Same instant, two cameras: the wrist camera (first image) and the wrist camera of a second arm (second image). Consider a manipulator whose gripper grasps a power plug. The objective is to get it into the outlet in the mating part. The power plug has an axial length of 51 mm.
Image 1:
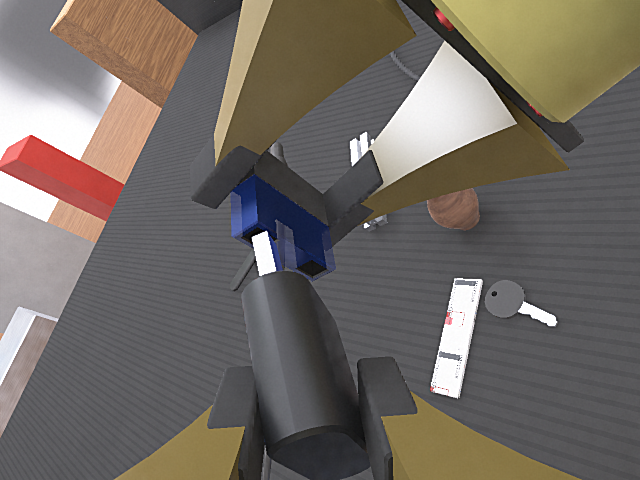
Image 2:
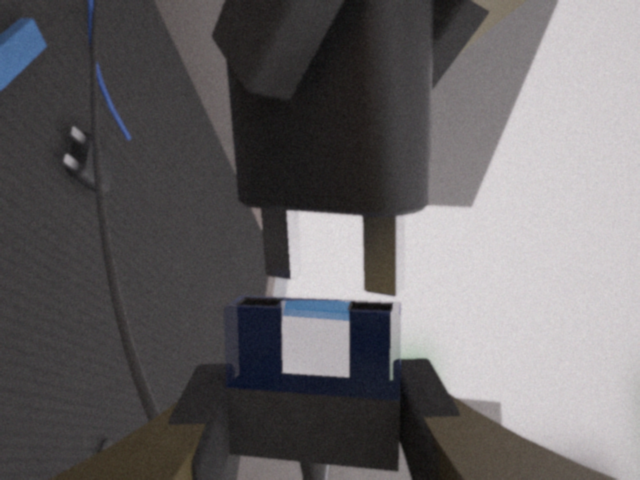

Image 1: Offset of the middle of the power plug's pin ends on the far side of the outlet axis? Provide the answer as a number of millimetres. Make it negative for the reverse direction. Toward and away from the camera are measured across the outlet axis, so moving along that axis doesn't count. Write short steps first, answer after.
Image 1: leading end at (280, 263), outlet at (287, 255)
Image 2: leading end at (331, 283), outlet at (313, 303)
Let g be the gap along the axis, d the offset away from image 1's camera, and s the offset to the right in image 1
s ≈ -2.2 mm
In image 1 it looks 1.9 mm out along the axis: 0.82 g + 0.57 d + 0.01 s = 1.9
In image 2 it looks 3.3 mm across the axis (right is positive): -0.65 d - 0.76 s = 3.3
Solving: g = 4.1 mm, d = -2.5 mm
=> -2.5
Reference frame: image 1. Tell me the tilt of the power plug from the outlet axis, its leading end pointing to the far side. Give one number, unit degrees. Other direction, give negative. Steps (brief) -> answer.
If it were straight, the power plug would be seen about 56° from end-on
It's seen about 52° from end-on
Its back end leans 56 - 52 = 4° to the near side, so its leading end points to the far side
=> 4
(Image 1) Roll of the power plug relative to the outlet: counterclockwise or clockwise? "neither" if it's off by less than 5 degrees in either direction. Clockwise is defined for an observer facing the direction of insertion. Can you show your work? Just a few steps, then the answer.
Across its leading end, its midline runs from (273, 265) to (287, 260)
Matched to the outlet, that would run from (275, 266) to (286, 259)
So it's rolled about 20° clockwise
=> Clockwise
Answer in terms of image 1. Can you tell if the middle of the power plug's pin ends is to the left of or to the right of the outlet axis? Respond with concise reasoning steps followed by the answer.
Leading end at (280, 263), outlet at (287, 255)
Gap along the axis ≈ 4.1 mm
Pushed straight in, it lands at (279, 250)
Its miss has a component of 7.9 px left
Scale that way ≈ 3.66 px/mm
Offset = 7.9 / 3.66 = 2.2 mm
=> Left
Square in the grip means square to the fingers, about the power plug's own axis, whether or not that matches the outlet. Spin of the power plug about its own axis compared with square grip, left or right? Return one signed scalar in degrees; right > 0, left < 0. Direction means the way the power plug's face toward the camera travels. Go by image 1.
-18
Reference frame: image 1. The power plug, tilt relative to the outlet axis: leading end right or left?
Left
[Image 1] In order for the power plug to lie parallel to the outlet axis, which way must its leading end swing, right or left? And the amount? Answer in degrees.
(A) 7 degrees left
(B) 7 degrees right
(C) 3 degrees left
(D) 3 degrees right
B
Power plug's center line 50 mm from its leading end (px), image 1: (327, 455)
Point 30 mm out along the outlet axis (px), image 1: (298, 357)
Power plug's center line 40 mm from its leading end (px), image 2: (322, 62)
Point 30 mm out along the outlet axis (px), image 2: (312, 146)
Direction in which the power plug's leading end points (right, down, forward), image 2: [0.04, 0.97, 0.26]
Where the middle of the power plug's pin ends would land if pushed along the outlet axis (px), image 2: (331, 304)
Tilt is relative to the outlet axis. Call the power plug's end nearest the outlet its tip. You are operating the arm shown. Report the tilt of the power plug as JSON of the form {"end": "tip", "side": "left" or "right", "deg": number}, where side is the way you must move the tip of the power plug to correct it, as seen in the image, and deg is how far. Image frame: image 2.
{"end": "tip", "side": "left", "deg": 2}
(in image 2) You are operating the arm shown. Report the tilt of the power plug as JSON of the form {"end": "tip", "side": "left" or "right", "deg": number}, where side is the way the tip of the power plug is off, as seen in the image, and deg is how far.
{"end": "tip", "side": "right", "deg": 2}
